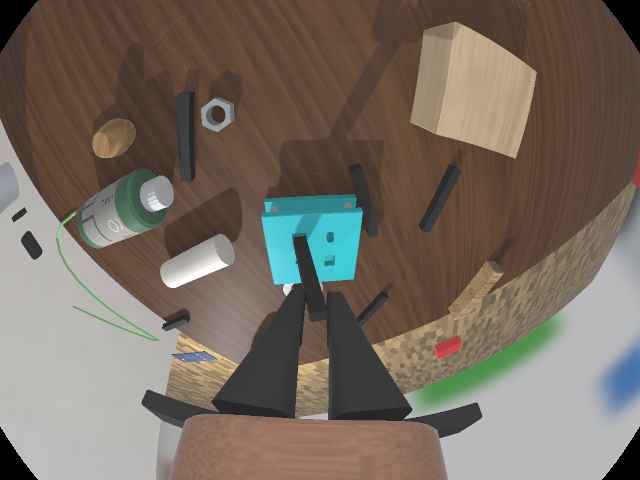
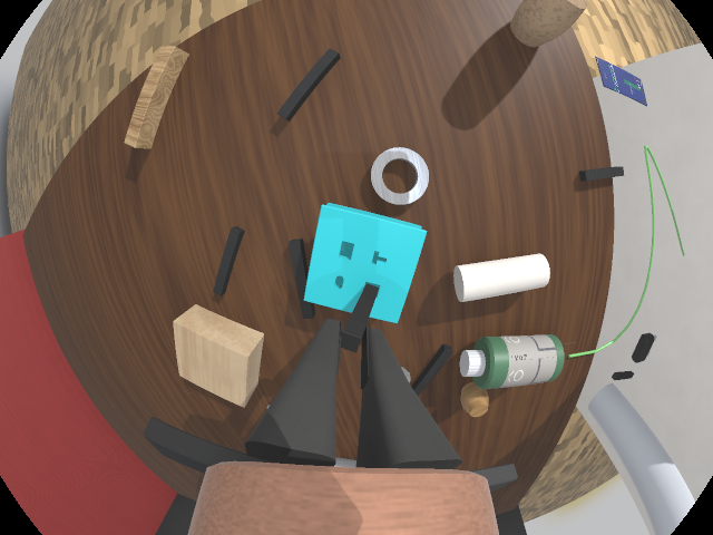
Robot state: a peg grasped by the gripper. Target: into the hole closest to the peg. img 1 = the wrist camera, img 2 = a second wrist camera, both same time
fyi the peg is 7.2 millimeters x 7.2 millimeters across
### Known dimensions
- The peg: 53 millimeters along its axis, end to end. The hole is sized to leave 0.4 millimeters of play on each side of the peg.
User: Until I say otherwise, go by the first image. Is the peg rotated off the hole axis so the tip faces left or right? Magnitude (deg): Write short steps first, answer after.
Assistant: Tip at (299, 241)
50 mm back along its center line: (317, 311)
If it were straight, that would be at (302, 313)
The difference has a component of 14.6 px right
At about 2.34 px/mm, that's 14.6 / 2.34 = 6.2 mm
Its tail end leans asin(6.2 / 50) = 7° that way, so its tip points left
Final answer: left, 7°
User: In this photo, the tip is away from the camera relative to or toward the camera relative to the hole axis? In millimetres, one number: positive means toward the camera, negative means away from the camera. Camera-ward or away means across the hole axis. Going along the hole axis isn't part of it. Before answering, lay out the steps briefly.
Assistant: The first image: tip at (299, 241), hole at (299, 239)
The second image: tip at (371, 291), hole at (371, 290)
Let g be the gap along the axis, d the offset away from the first image's camera, and s the offset to the right in the first image
s ≈ 0.0 mm
In the first image it looks 1.1 mm out along the axis: 0.61 g + 0.79 d = 1.1
In the second image it looks 0.4 mm out along the axis: 0.39 g - 0.9 d - 0.2 s = 0.4
Solving: g = 1.5 mm, d = 0.2 mm
Final answer: -0.2
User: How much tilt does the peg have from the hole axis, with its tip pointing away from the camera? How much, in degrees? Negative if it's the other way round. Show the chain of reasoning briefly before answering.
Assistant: Tip at (299, 241)
50 mm back along its center line: (317, 311)
If it were straight, that would be at (302, 313)
The difference has a component of 0.4 px toward the camera
At about 1.28 px/mm, that's 0.4 / 1.28 = 0.3 mm
Its tail end leans asin(0.3 / 50) = 0° that way
Final answer: 0
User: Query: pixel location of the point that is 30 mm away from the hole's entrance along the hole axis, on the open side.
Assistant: (301, 276)
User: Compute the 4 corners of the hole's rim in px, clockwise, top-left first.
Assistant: (292, 234), (306, 233), (306, 243), (293, 244)
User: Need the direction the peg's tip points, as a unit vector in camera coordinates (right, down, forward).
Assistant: [-0.22, -0.60, 0.77]
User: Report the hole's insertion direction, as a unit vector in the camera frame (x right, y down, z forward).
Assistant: [-0.09, -0.62, 0.78]
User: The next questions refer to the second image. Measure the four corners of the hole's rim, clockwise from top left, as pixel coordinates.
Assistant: (365, 282), (379, 285), (376, 298), (362, 295)
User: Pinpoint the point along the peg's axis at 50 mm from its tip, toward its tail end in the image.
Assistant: (351, 338)
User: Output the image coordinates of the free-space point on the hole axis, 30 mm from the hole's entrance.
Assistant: (369, 316)
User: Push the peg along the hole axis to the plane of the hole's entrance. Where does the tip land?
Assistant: (371, 290)
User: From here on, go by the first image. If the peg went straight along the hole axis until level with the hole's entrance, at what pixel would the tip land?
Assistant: (299, 239)
